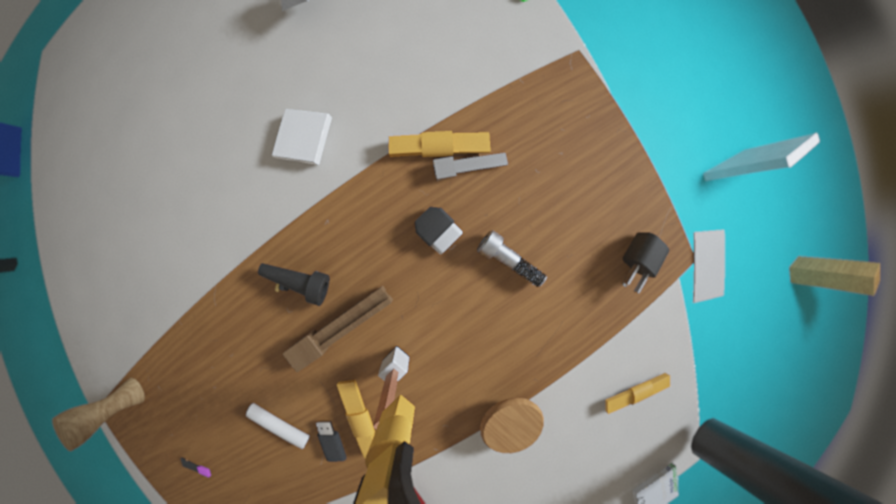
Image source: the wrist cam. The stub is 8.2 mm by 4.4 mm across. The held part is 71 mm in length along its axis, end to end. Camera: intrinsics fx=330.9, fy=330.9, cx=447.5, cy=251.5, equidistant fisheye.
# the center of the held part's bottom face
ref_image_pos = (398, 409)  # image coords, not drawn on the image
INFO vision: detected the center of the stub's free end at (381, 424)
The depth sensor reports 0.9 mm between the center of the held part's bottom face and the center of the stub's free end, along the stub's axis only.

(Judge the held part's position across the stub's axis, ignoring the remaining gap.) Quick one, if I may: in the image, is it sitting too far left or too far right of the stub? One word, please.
right
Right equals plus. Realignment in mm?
-6.7 mm
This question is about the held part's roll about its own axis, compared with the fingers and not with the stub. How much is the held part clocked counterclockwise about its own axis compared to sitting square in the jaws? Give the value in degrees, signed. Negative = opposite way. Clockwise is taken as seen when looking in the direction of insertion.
0
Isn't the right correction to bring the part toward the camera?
No
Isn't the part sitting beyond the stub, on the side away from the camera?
No
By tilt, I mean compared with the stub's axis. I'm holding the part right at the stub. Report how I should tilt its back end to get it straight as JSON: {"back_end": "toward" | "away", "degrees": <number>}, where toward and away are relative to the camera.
{"back_end": "away", "degrees": 6}
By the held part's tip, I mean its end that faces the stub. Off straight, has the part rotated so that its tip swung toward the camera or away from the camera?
Away from the camera
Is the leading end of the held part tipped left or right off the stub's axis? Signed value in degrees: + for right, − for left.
3
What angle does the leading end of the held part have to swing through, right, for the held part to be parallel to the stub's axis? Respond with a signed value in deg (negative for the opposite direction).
-3
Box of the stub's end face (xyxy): [372, 417, 390, 431]
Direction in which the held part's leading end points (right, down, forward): [-0.04, 0.05, 1.00]
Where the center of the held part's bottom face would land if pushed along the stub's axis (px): (398, 408)
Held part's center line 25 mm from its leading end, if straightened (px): (394, 438)
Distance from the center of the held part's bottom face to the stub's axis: 13.1 mm
